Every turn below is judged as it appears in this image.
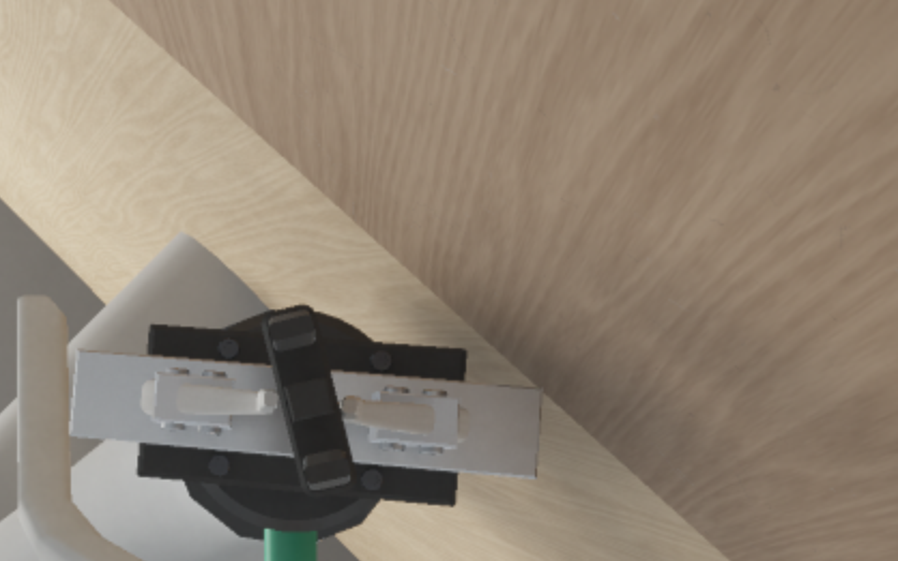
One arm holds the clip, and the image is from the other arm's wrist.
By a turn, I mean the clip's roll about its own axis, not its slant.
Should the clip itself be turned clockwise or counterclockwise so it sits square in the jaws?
clockwise
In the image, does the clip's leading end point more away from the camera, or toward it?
toward
